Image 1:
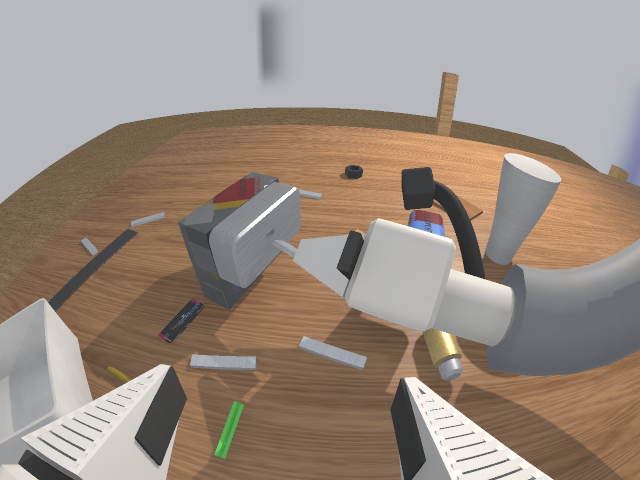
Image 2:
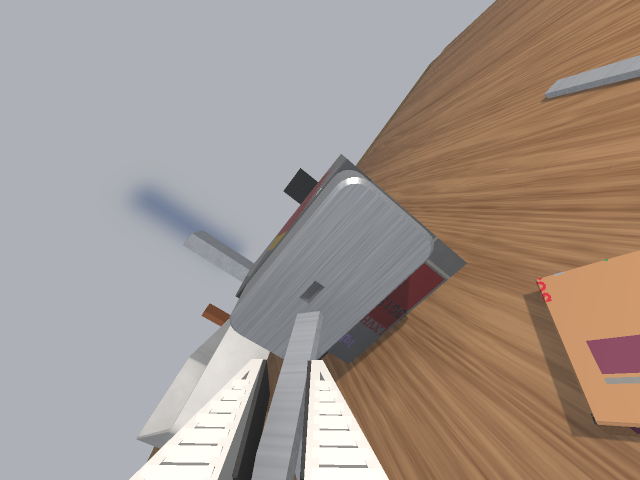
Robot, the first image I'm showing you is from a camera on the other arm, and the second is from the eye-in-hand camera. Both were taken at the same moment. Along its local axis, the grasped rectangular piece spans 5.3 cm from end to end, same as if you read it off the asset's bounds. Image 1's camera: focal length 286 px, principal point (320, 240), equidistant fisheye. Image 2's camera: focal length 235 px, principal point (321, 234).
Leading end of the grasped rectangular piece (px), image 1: (277, 242)
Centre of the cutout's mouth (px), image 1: (270, 234)
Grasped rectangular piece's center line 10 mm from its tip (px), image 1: (286, 247)
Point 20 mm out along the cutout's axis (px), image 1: (291, 241)
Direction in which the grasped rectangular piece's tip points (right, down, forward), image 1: [-0.76, -0.41, 0.51]
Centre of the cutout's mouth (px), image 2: (311, 292)
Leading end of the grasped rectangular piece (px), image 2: (310, 315)
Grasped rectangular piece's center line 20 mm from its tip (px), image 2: (298, 363)
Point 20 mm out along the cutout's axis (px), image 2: (309, 325)
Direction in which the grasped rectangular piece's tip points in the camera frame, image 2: [0.16, -0.55, 0.82]
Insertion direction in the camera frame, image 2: [0.00, -0.38, 0.93]
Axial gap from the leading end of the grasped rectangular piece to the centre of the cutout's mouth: 10 mm
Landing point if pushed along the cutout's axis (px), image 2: (311, 300)
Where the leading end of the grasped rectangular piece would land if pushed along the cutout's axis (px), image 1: (268, 239)

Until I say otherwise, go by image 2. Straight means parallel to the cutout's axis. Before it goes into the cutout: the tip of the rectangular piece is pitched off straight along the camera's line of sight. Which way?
Toward the lens

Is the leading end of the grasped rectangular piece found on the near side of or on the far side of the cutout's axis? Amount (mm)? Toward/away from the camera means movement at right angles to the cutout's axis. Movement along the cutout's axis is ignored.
5 mm to the far side

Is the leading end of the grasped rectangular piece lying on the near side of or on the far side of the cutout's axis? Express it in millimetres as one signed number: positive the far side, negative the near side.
5

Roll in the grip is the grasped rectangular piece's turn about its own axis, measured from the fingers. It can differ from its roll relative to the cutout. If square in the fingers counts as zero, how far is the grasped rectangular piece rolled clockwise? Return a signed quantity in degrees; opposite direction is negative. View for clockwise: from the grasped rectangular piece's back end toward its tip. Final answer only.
-22

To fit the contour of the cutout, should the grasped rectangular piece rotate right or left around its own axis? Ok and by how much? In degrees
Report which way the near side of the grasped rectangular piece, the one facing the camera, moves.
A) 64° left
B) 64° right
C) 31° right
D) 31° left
D

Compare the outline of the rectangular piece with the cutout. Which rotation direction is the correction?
Counterclockwise

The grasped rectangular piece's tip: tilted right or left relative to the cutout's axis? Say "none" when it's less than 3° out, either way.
Right

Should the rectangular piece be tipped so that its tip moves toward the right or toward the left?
Its tip should move toward the left.
